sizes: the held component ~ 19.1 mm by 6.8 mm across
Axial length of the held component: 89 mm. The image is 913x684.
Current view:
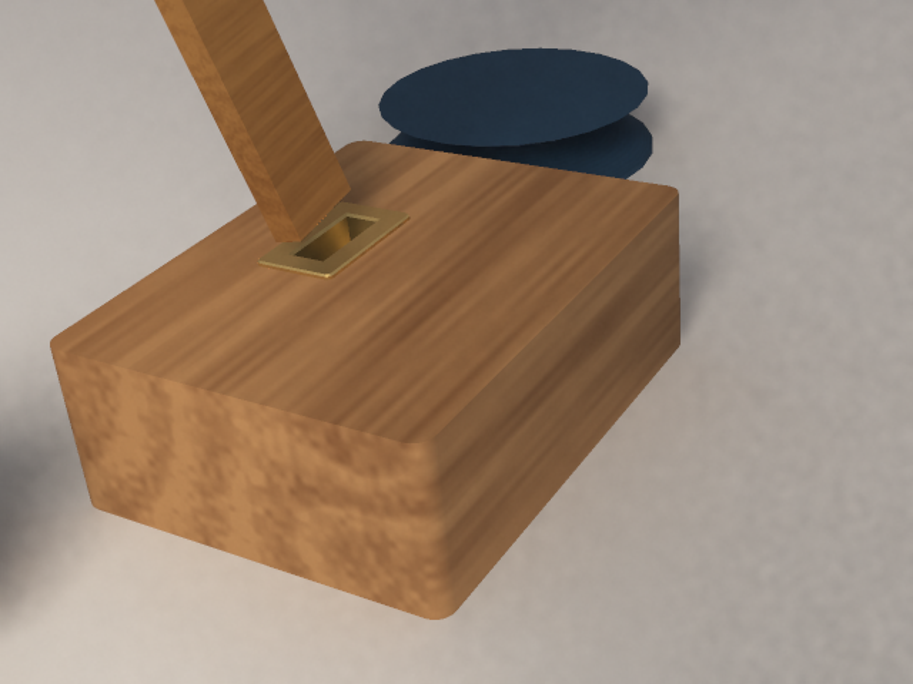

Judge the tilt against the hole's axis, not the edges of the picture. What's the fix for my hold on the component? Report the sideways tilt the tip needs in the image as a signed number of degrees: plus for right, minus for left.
-16°
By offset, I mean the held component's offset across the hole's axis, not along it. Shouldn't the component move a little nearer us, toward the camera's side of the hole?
No
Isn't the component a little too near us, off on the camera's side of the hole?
Yes
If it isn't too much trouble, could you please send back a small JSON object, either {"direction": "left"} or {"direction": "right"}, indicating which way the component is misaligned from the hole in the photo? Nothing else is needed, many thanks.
{"direction": "left"}
